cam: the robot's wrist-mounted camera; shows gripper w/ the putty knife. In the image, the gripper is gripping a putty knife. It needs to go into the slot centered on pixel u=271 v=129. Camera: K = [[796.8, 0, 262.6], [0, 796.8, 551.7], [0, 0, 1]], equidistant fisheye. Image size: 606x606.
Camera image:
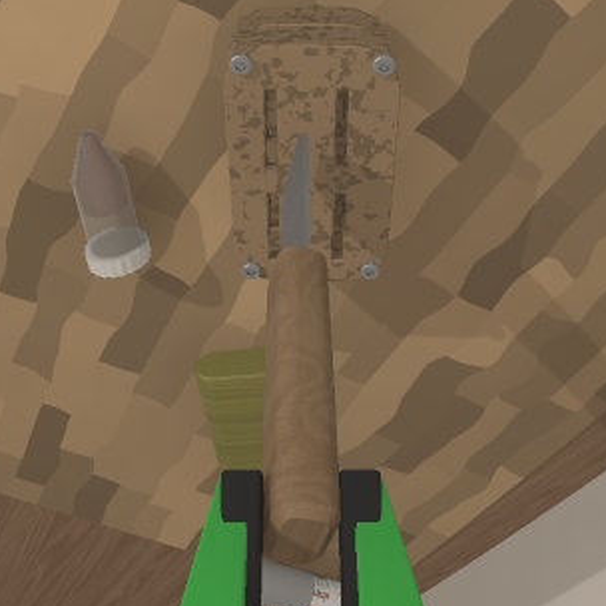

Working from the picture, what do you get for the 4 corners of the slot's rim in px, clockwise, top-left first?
(265, 91), (276, 90), (278, 166), (267, 166)
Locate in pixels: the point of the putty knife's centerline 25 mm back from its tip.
(295, 197)
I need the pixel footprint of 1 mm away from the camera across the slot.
2.9
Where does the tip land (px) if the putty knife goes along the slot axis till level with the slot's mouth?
(294, 148)
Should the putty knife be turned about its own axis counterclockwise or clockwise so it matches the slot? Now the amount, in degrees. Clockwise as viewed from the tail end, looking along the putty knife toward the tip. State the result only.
Counterclockwise, 14°
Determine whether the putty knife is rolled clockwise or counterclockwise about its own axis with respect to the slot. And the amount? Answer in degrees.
Clockwise, 14°
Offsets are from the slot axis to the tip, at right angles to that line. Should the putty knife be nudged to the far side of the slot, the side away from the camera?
No
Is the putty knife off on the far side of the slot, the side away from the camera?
Yes
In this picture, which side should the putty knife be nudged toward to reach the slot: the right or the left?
It should be nudged toward the left.
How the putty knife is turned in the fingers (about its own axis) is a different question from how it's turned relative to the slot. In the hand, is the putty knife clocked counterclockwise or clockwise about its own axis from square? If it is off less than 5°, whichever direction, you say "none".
Clockwise
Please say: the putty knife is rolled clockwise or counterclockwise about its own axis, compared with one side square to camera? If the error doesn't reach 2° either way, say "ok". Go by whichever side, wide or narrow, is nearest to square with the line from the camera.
Clockwise
